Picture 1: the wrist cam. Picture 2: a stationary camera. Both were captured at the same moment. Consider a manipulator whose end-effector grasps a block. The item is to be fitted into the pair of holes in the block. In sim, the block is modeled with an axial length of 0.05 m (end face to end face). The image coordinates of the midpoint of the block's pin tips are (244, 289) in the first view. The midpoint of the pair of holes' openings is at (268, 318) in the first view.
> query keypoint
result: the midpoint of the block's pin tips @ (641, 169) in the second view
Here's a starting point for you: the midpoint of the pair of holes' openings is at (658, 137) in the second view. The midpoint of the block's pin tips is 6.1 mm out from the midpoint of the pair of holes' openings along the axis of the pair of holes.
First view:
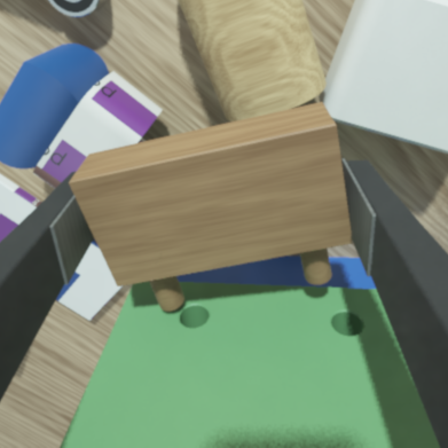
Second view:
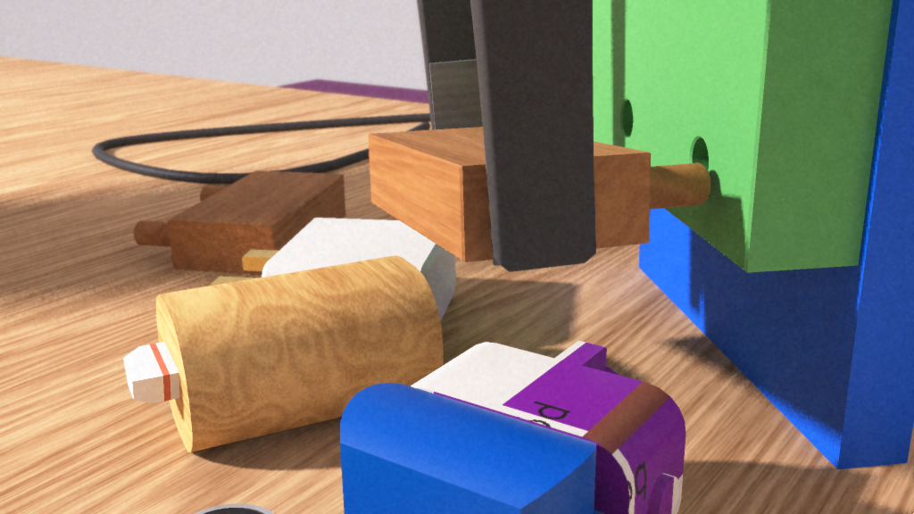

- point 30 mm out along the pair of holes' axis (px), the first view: (267, 234)
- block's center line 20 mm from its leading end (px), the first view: (228, 236)
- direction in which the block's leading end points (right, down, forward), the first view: [0.23, 0.87, 0.43]
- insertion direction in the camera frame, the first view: [0.06, 0.89, 0.45]
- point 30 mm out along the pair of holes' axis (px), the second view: (519, 144)
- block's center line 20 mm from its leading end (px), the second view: (551, 176)
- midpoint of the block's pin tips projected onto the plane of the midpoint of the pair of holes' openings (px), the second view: (669, 168)
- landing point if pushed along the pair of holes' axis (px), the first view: (244, 305)
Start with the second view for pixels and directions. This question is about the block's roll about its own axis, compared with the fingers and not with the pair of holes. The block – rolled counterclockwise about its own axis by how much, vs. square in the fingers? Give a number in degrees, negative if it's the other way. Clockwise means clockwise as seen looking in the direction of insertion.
+1
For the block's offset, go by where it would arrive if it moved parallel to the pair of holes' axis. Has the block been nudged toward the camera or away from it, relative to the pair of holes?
Toward it
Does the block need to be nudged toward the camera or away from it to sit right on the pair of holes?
Away from it
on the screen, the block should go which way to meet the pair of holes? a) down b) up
b
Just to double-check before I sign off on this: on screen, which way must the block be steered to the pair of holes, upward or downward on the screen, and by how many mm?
Upward, 6 mm
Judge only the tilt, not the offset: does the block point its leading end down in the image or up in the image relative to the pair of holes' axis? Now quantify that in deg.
up, 1°
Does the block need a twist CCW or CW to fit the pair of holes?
It needs a 6° twist CW.
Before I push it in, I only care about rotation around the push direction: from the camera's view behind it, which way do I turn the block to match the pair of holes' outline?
Clockwise
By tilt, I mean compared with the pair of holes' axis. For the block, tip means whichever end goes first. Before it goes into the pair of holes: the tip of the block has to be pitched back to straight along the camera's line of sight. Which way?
Toward the lens
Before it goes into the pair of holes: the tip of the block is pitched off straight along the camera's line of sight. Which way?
Away from the lens
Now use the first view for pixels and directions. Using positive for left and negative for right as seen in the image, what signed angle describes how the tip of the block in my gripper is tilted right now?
-10°
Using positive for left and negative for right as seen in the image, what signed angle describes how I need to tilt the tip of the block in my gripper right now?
10°
